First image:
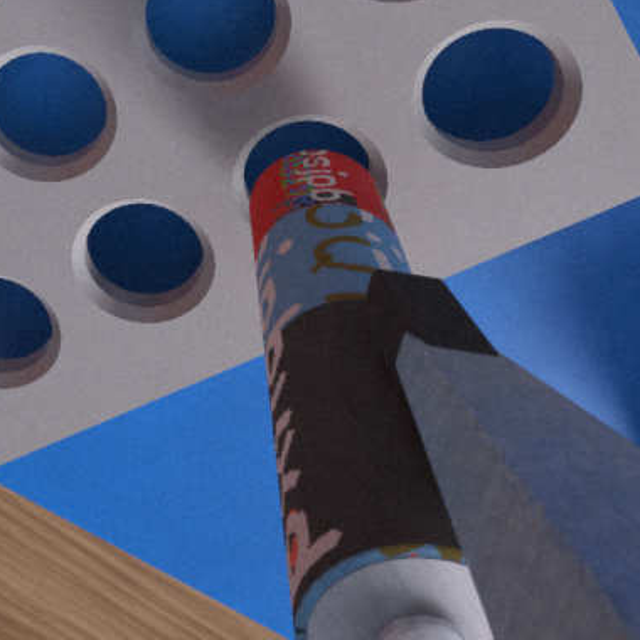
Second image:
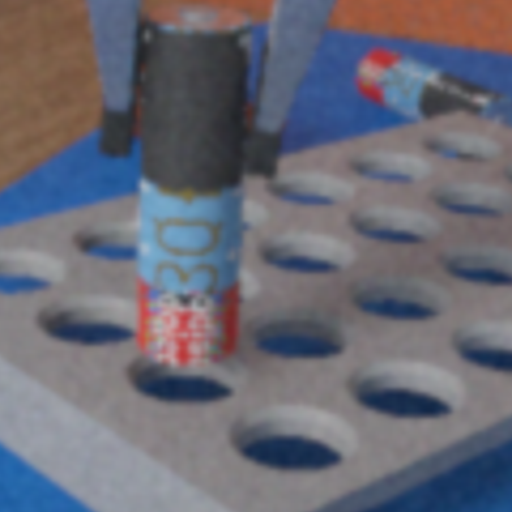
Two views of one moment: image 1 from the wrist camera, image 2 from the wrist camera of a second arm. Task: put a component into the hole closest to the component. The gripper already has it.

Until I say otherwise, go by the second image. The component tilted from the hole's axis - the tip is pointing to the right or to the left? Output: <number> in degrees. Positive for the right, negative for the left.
0

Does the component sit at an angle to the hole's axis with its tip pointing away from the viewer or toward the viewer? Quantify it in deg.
0°

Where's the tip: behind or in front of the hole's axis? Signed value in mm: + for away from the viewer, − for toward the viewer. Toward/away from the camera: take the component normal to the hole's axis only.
0
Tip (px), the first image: (314, 207)
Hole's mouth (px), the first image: (309, 184)
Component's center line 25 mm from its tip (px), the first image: (338, 305)
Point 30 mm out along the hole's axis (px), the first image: (335, 294)
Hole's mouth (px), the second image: (186, 374)
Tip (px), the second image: (187, 343)
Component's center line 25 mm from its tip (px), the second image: (191, 233)
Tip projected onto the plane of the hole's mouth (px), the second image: (186, 374)
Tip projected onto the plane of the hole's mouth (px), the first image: (309, 184)

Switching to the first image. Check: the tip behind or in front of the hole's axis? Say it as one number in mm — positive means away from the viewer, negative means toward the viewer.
0

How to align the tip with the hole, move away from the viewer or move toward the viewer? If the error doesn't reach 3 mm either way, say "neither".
neither
